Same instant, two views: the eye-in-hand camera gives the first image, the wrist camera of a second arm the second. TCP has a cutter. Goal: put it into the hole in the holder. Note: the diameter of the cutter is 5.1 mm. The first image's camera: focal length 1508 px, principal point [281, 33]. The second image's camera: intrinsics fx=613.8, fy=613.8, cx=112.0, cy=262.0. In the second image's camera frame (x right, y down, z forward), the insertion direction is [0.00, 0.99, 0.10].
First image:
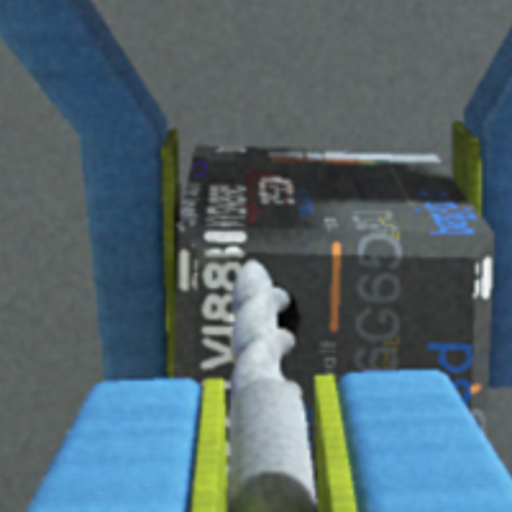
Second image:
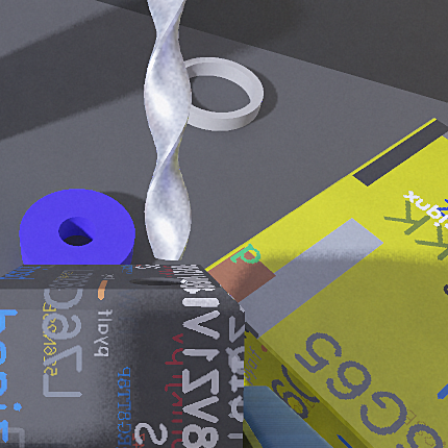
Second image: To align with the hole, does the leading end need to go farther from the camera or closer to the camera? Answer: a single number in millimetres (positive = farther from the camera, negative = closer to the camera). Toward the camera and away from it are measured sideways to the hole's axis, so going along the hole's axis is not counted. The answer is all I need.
+3.8

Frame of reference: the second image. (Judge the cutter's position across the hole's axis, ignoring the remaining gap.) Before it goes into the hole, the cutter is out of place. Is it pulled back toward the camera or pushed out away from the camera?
Pulled back
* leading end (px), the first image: [259, 286]
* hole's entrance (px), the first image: [267, 319]
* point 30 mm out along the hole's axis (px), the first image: [273, 429]
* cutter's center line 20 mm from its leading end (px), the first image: [262, 350]
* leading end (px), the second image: [167, 258]
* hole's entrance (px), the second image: [158, 281]
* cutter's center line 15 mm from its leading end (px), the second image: [167, 120]
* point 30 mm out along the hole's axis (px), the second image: [159, 17]
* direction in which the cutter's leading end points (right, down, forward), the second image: [0.01, 0.99, 0.10]
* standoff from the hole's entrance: 3.1 mm
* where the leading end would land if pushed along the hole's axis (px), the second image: [167, 286]
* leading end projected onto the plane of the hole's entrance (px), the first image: [258, 278]
